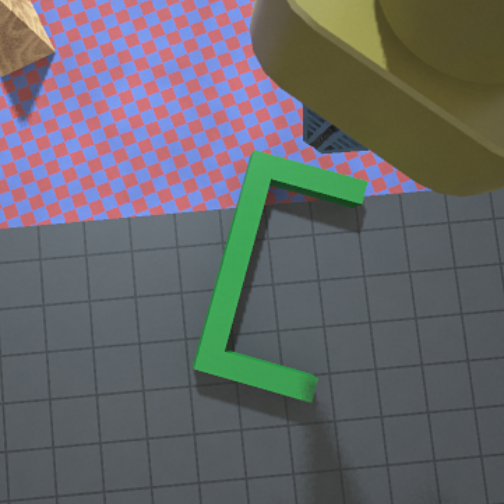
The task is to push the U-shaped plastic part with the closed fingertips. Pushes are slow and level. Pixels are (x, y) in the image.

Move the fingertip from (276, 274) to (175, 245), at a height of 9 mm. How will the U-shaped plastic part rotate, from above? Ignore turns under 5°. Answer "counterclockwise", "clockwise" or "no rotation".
no rotation
